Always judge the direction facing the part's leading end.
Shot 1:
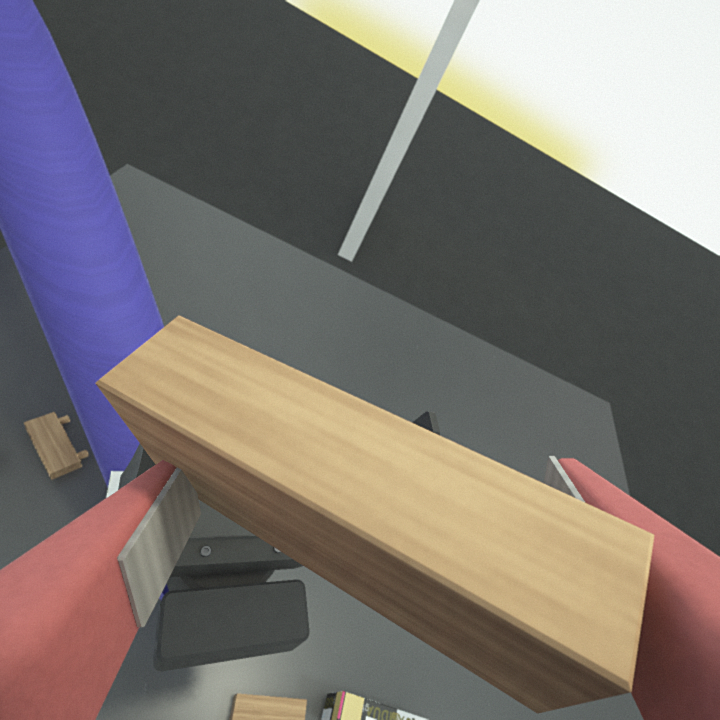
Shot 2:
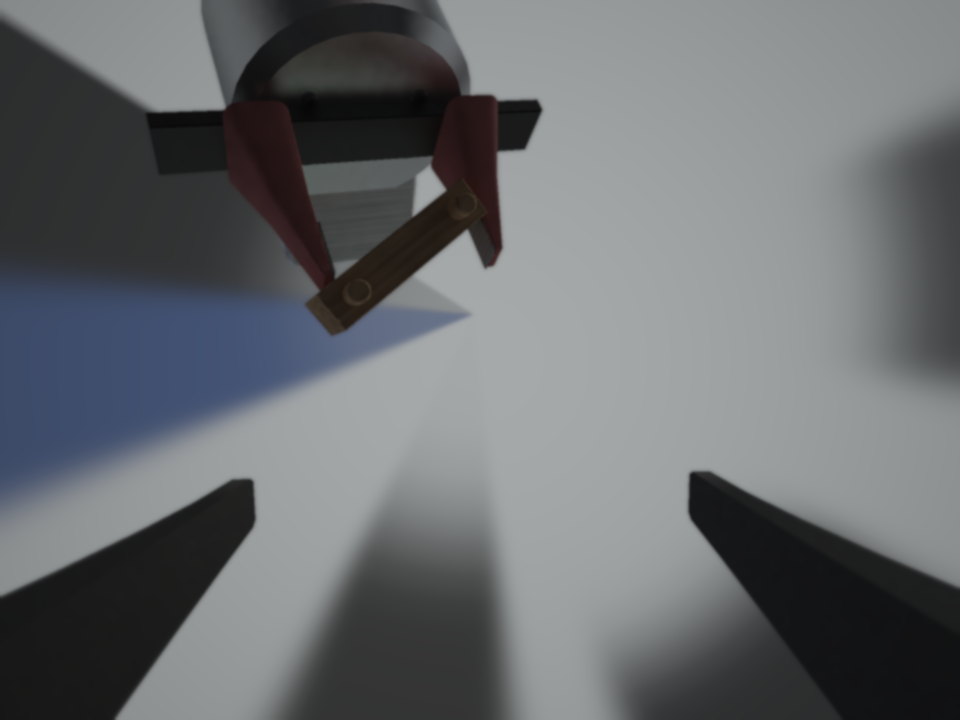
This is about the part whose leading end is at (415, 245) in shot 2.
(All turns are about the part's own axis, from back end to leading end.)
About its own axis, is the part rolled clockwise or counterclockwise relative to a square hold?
Counterclockwise

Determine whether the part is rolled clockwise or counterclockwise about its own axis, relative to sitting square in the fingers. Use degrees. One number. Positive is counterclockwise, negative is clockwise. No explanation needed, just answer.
+30
